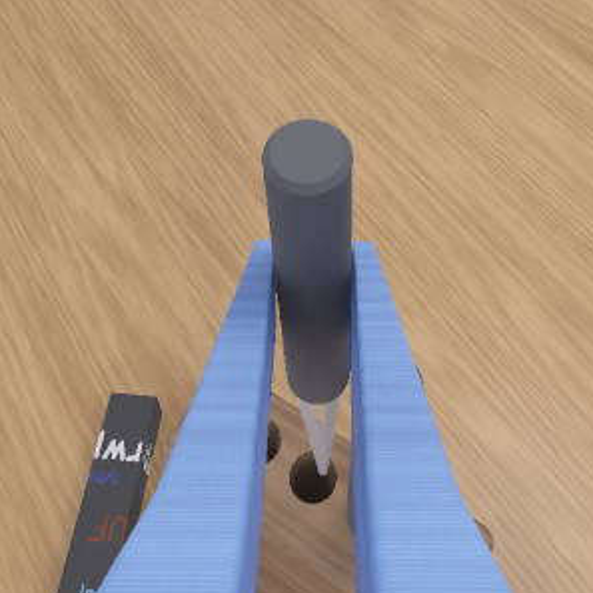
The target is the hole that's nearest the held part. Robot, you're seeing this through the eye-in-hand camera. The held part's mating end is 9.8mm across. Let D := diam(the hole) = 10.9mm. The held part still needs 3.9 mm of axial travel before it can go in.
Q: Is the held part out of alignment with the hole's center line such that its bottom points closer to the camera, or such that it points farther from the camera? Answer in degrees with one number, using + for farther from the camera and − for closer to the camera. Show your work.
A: If it were straight, the held part would be seen about 18° from end-on
It's seen about 16° from end-on
Its rear end leans 18 - 16 = 2° closer to the camera, so its bottom points farther from the camera
Answer: 2
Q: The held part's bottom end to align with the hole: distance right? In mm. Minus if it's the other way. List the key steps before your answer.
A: Bottom at (323, 470), hole at (313, 477)
Gap along the axis ≈ 3.9 mm
Pushed straight in, it lands at (322, 476)
Its miss has a component of 9.8 px right
Scale that way ≈ 4.41 px/mm
Offset = 9.8 / 4.41 = 2.2 mm
Answer: -2.2
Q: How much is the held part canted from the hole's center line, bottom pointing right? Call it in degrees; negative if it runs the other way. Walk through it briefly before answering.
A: Bottom at (323, 470)
50 mm back along its center line: (318, 382)
If it were straight, that would be at (324, 373)
The difference has a component of 5.7 px left
At about 5.43 px/mm, that's 5.7 / 5.43 = 1.0 mm
Its rear end leans asin(1.0 / 50) = 1° that way, so its bottom points right
Answer: 1
